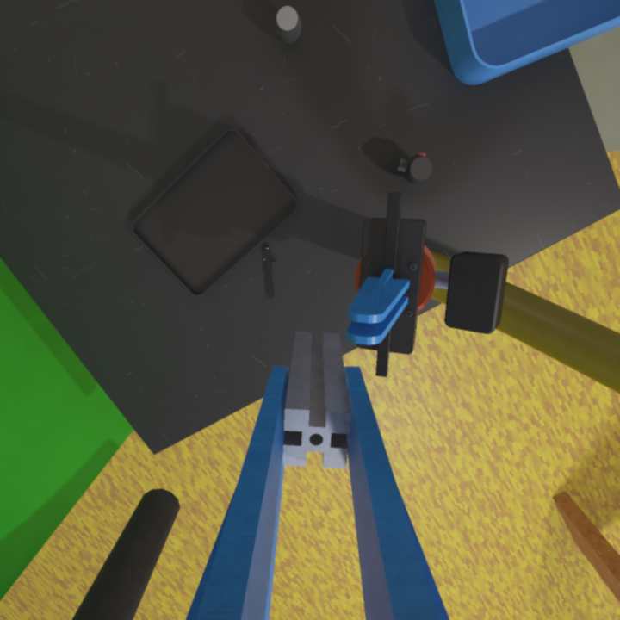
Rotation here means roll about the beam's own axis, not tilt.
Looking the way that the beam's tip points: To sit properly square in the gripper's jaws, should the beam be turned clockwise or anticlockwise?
anticlockwise
